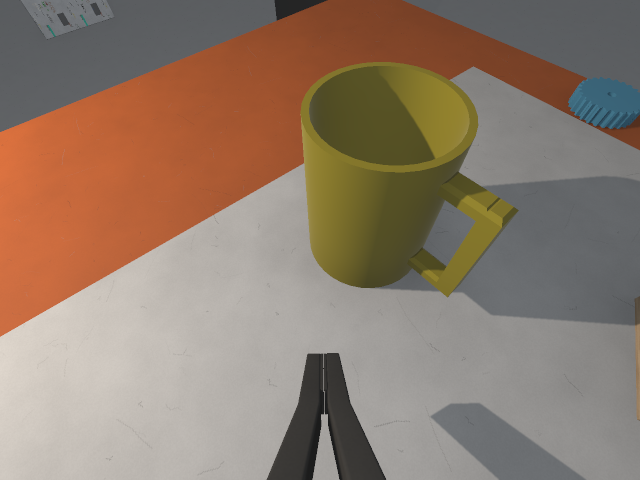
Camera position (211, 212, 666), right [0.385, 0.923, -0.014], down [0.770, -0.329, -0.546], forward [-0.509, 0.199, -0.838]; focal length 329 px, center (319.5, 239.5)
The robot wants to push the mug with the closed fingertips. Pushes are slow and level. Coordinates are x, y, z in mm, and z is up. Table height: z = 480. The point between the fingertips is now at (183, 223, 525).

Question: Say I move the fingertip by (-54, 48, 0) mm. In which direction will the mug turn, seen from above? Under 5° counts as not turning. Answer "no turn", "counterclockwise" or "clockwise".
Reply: no turn
